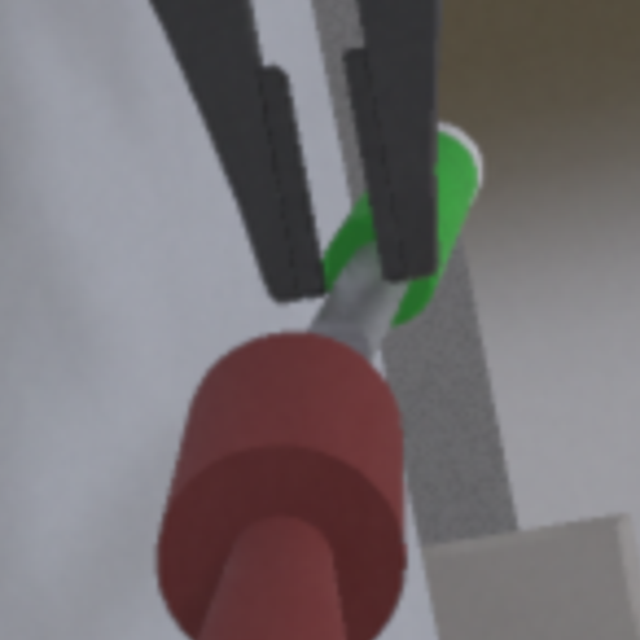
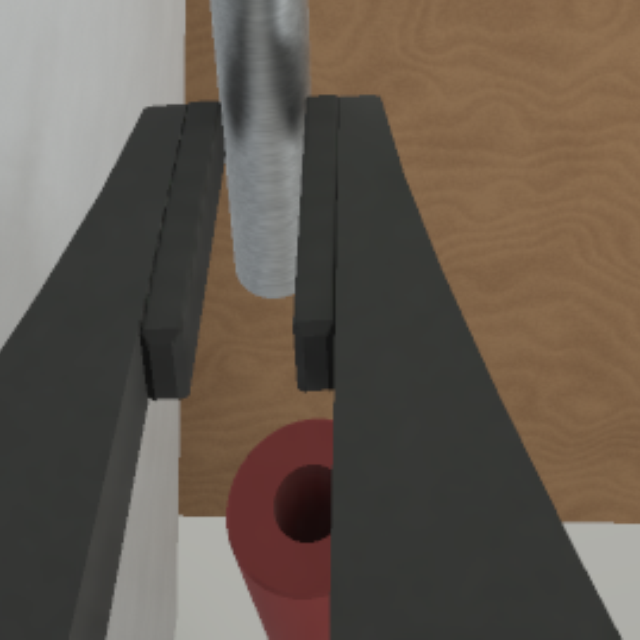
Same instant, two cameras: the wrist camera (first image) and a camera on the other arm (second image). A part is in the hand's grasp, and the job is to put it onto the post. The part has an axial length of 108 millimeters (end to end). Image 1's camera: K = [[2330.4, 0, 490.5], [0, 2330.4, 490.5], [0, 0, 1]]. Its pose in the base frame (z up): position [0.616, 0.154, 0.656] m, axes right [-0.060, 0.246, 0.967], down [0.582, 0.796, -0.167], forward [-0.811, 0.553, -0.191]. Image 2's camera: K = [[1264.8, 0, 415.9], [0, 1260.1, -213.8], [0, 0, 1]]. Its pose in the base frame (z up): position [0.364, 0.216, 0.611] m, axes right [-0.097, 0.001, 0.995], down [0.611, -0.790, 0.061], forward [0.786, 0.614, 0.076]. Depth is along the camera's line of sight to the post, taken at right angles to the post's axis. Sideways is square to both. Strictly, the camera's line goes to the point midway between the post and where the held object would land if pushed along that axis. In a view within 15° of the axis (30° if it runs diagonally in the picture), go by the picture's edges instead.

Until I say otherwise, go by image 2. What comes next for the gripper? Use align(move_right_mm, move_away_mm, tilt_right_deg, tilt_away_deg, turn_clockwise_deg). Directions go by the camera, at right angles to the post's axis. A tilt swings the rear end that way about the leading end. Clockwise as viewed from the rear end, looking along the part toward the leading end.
align(-1.6, 1.9, -6, -4, 0)
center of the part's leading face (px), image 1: (294, 433)
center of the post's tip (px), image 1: (334, 354)
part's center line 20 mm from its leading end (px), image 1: (283, 540)
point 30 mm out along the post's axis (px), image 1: (278, 458)
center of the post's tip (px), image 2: (276, 261)
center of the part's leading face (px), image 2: (310, 502)
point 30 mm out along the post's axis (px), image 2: (290, 476)
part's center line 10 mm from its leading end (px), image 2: (324, 550)
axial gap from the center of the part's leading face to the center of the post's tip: 31.0 mm
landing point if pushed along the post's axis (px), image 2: (299, 282)
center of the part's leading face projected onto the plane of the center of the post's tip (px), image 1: (350, 329)
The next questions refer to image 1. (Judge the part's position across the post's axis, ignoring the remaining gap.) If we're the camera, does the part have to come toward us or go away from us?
away from us
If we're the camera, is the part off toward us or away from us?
toward us
